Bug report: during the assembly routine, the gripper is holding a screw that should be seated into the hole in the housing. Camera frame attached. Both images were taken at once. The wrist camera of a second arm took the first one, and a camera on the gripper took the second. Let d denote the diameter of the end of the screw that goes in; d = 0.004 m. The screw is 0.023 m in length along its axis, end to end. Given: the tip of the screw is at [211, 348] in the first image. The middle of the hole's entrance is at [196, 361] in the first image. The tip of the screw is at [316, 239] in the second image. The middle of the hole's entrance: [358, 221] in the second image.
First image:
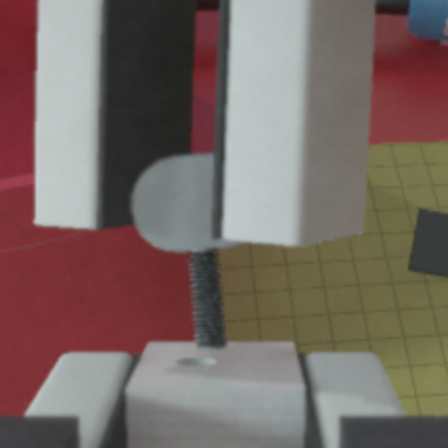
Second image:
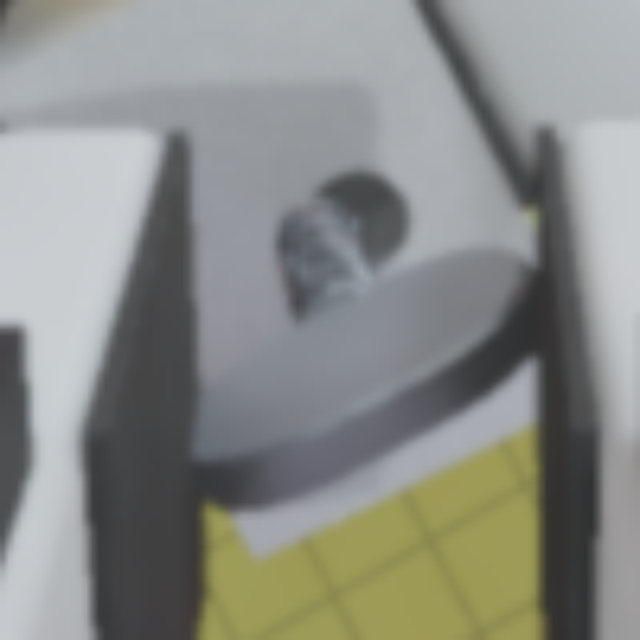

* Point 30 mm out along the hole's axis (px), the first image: [194, 104]
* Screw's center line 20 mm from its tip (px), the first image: [197, 177]
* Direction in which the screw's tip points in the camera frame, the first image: [0.08, 0.97, 0.24]
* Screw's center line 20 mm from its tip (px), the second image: [370, 402]
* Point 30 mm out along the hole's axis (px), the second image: [379, 471]
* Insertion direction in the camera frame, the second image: [-0.05, -0.35, 0.94]
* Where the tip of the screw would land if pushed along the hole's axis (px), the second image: [315, 228]
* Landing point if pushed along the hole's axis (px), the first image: [211, 362]
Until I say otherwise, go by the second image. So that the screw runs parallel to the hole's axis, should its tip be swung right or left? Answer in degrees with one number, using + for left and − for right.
-5
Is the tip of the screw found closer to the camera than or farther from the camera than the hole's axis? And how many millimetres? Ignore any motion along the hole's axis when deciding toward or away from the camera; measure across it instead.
Farther, 0.2 mm
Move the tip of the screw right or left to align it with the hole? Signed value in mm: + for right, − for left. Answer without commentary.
2.0
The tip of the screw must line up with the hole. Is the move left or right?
Right
